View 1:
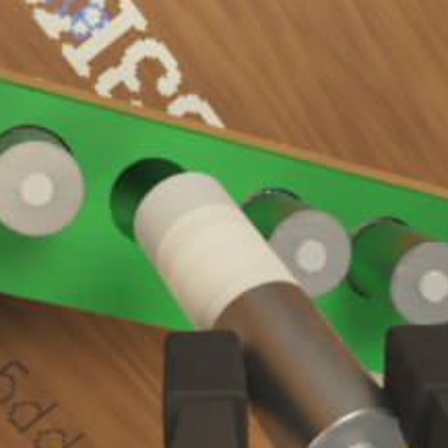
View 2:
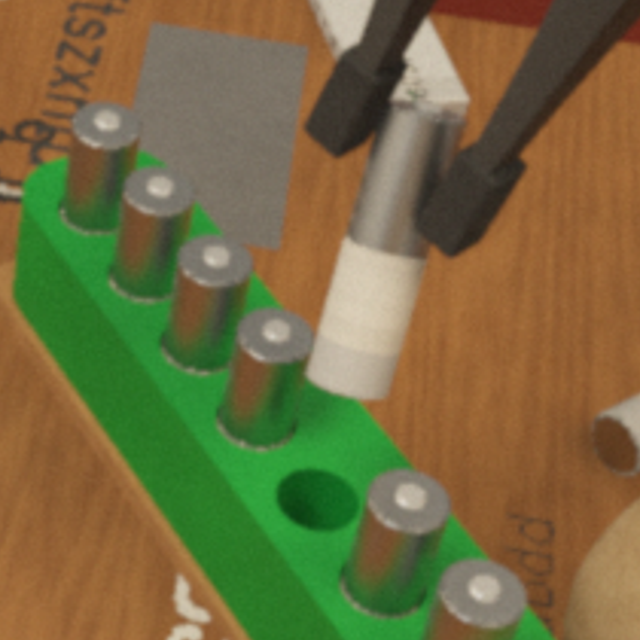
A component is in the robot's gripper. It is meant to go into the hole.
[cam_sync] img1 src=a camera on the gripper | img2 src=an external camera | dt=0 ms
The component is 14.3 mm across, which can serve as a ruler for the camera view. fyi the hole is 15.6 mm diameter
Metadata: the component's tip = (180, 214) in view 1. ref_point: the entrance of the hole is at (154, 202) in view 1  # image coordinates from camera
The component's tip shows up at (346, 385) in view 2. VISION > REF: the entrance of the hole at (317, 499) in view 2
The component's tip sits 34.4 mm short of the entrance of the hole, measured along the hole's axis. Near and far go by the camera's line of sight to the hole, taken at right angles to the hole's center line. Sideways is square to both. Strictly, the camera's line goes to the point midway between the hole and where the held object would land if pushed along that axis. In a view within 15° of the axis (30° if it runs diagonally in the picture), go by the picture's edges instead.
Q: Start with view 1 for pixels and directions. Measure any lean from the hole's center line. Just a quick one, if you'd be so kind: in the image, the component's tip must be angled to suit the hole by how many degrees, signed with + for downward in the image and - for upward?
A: +25°
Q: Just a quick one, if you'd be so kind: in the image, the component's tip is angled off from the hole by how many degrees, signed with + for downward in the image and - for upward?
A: -25°
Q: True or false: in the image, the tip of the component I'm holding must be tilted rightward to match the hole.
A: True
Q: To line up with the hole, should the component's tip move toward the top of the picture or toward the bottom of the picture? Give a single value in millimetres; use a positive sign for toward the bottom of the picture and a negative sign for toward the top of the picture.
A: +3.0
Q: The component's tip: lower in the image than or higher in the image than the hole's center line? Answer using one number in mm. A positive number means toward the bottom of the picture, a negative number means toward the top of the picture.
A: -3.0
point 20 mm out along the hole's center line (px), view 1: (173, 219)
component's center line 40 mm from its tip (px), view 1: (312, 398)
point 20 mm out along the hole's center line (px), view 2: (336, 428)
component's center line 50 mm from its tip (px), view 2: (425, 109)
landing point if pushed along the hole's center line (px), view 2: (312, 512)
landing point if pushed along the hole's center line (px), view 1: (145, 185)
